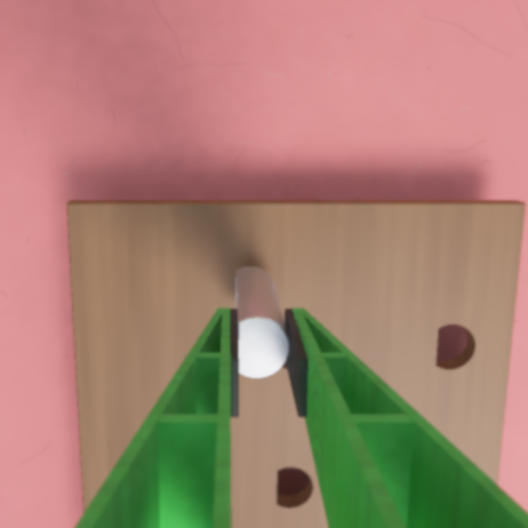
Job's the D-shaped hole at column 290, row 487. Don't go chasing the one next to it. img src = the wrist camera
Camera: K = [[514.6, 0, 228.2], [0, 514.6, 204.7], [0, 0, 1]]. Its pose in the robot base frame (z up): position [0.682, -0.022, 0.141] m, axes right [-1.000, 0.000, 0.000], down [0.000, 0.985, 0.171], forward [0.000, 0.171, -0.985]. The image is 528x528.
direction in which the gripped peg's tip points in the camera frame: [0.00, -0.18, 0.98]
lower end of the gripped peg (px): (250, 289)
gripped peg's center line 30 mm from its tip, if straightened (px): (256, 341)
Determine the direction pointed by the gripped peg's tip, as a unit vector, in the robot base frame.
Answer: [0.00, -0.01, -1.00]
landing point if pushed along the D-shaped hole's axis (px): (249, 285)
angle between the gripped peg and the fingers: 0.6°
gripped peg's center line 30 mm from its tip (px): (256, 342)
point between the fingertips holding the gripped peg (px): (260, 331)
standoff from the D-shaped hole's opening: 3.1 mm
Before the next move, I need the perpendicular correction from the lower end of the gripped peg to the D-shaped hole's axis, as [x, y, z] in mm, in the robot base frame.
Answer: [-11.7, 58.3, 0.0]
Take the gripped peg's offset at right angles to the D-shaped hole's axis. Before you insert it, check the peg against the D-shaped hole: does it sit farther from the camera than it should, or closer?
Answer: Closer
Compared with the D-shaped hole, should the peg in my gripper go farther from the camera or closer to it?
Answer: It should go farther from the camera.
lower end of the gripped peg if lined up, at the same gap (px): (291, 495)
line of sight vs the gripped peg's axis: 19.8°
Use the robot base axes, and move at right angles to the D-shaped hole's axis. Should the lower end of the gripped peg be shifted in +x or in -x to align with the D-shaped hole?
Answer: -x
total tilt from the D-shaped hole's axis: 0.5°
